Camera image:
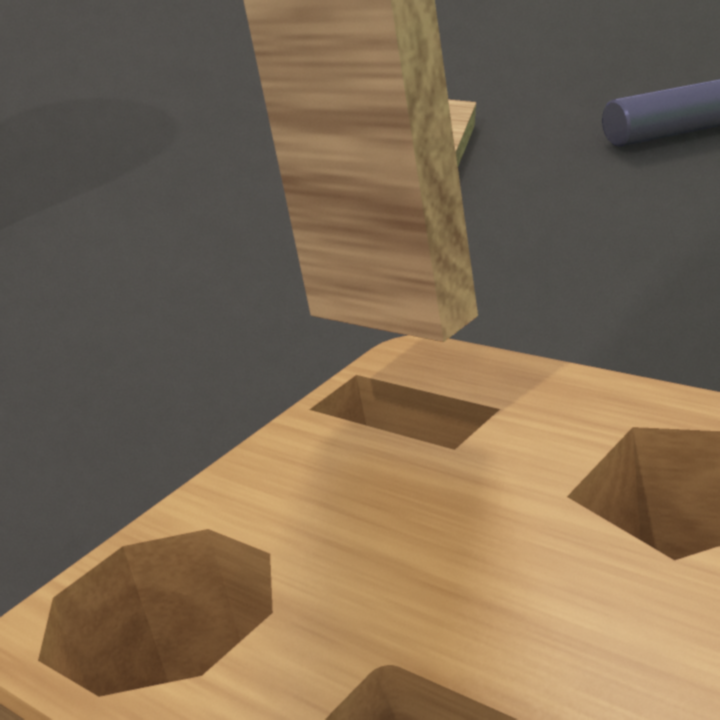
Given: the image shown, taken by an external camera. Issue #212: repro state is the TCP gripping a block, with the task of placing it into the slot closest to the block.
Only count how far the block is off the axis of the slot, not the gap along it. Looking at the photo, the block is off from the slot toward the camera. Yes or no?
Yes

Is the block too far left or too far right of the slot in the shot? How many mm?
Right, 1.2 mm
